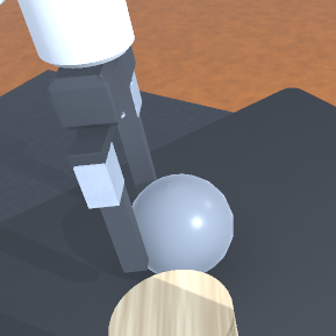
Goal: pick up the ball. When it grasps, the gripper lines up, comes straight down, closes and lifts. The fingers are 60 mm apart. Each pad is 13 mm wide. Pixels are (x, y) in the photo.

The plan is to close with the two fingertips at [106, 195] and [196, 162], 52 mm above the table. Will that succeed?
No
